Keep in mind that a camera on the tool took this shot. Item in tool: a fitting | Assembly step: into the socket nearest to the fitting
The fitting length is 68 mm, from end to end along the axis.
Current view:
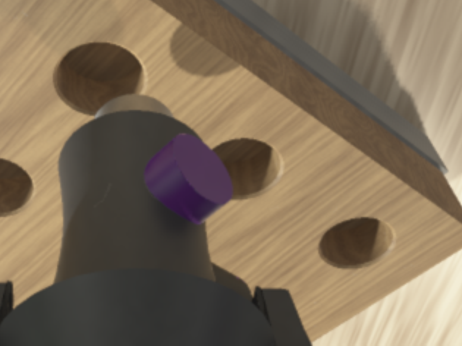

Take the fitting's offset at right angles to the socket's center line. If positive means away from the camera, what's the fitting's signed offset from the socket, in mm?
+3 mm

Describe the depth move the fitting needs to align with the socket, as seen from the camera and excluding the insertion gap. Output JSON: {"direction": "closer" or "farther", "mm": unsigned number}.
{"direction": "closer", "mm": 3}

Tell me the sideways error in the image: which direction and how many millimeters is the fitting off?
Right, 8 mm

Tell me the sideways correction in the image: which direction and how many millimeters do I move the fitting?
Left, 8 mm

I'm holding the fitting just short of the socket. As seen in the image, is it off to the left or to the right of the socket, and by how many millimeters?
To the right, 8 mm
